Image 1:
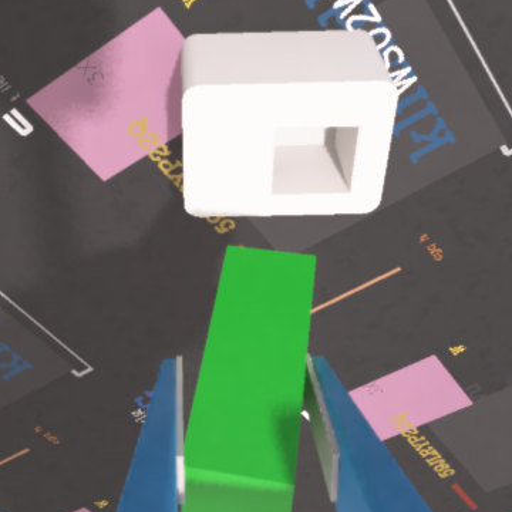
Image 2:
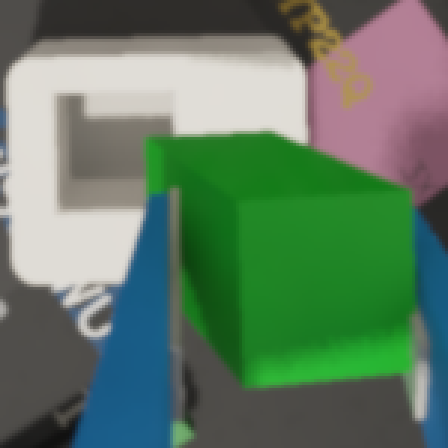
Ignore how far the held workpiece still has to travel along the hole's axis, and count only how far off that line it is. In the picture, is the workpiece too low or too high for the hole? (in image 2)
It's too high in the picture.
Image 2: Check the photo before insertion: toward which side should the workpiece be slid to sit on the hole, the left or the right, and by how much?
The left, 17.7 mm
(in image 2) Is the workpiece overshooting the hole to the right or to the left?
right
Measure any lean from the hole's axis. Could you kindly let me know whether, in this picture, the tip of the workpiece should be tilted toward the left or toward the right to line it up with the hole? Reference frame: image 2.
The tip should be tilted toward the right.
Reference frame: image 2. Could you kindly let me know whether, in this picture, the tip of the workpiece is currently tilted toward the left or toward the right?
The tip is tilted toward the left.
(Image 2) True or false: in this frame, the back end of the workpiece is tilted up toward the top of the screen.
True
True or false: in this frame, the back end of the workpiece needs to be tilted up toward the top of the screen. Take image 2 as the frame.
False
